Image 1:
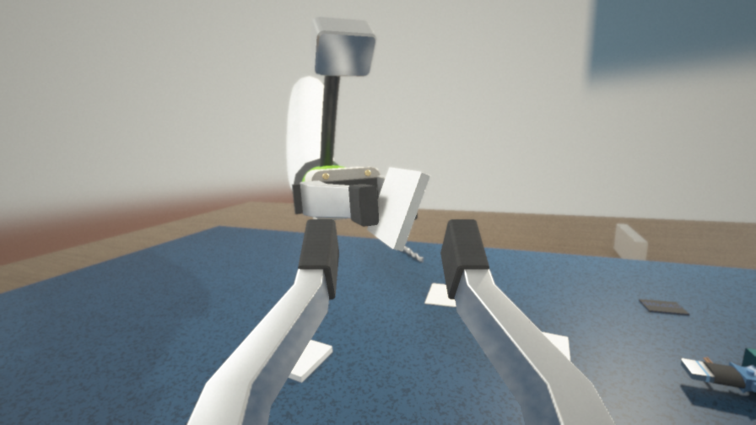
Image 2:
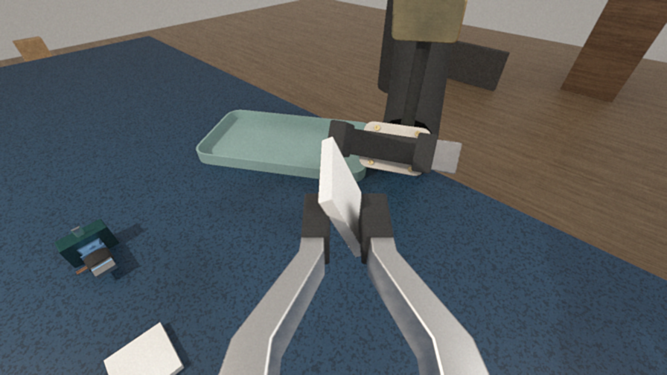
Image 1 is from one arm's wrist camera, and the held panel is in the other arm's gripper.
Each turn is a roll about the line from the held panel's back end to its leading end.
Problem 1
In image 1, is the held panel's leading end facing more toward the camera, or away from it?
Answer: toward
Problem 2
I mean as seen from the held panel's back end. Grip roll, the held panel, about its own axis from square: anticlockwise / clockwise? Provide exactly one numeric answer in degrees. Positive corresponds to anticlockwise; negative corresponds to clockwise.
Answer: 23.8
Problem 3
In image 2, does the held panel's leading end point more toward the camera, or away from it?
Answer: away
